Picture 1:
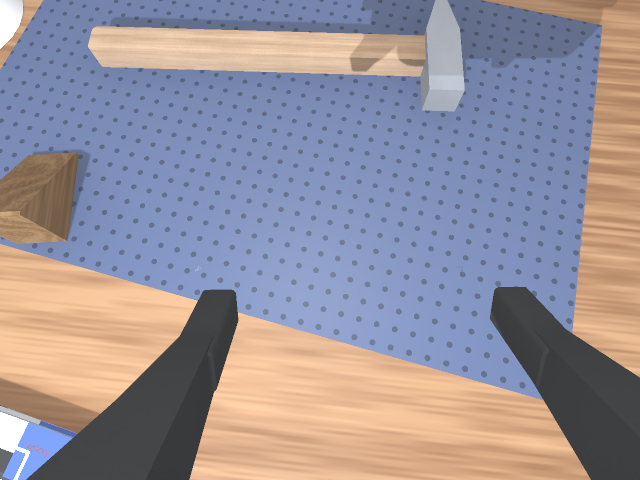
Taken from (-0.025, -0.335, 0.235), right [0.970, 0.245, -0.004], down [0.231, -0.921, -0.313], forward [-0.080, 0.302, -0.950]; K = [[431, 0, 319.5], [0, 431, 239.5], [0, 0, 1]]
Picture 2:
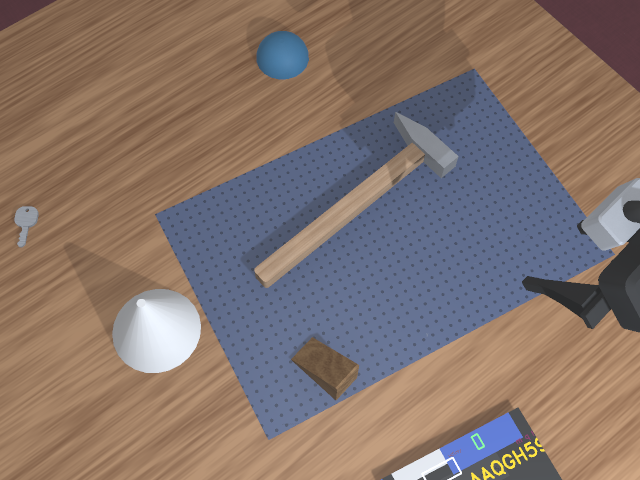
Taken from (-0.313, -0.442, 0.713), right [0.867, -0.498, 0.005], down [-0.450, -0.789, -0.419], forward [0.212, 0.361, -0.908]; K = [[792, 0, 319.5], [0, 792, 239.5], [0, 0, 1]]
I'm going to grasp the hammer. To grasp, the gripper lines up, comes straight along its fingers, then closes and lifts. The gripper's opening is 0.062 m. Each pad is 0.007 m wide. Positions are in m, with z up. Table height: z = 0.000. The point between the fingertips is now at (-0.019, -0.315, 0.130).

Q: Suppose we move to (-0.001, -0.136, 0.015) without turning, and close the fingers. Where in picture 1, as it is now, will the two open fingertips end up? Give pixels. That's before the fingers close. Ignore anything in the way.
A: (386, 65) and (486, 64)

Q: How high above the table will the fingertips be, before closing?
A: 0.015 m

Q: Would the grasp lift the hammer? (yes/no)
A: yes
